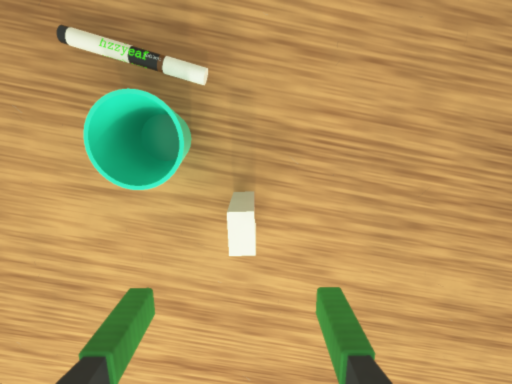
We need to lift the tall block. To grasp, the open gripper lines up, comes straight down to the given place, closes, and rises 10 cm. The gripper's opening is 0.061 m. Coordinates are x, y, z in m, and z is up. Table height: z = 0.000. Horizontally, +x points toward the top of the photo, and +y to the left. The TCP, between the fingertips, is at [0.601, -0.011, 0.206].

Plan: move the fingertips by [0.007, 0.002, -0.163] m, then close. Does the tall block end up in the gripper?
No

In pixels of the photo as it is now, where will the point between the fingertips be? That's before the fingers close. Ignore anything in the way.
[244, 188]

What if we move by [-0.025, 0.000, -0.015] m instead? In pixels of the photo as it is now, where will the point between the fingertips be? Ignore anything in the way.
[238, 328]

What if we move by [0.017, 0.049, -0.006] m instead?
[109, 253]
